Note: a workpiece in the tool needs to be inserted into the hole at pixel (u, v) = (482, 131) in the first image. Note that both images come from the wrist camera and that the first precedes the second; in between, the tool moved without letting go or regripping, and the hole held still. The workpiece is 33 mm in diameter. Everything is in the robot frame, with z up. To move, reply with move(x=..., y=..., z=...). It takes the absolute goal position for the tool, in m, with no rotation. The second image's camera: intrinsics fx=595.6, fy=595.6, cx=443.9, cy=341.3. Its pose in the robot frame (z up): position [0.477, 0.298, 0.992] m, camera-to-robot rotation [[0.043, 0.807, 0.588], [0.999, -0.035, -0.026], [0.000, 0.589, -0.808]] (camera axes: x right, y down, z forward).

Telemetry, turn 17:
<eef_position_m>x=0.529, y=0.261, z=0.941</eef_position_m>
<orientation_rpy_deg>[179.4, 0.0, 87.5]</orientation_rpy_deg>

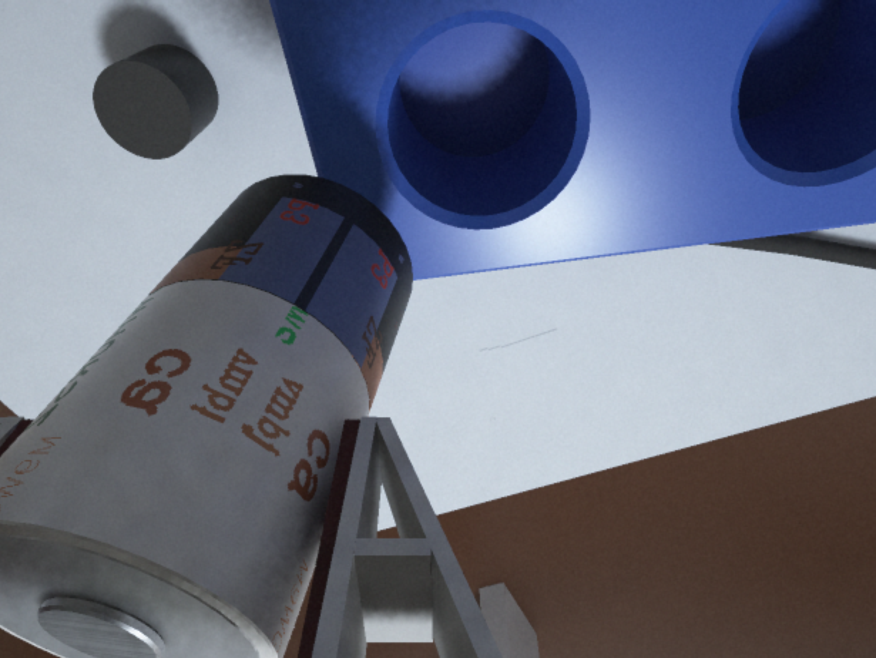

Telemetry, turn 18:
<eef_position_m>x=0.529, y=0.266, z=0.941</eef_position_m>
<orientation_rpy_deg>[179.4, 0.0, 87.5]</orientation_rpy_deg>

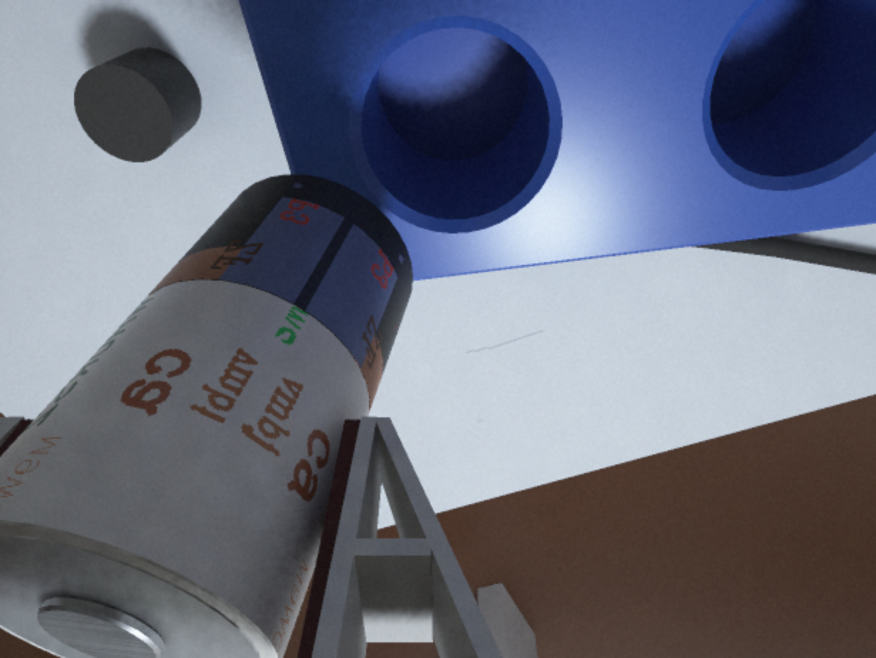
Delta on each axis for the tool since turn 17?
x=0.000, y=0.005, z=0.000
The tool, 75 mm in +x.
move(x=0.604, y=0.266, z=0.941)
